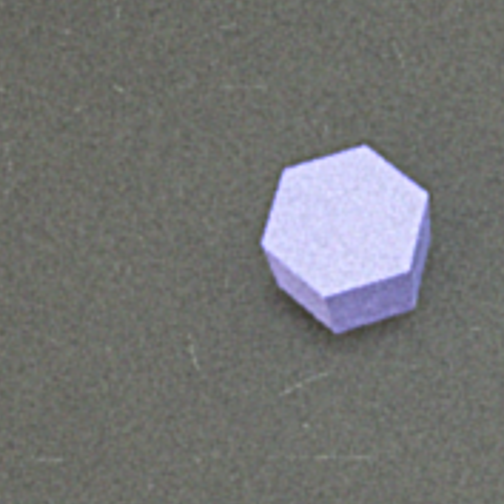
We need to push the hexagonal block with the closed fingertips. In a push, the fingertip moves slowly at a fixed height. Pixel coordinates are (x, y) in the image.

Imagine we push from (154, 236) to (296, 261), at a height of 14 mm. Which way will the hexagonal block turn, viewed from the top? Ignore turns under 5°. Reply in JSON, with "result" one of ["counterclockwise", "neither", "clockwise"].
{"result": "counterclockwise"}
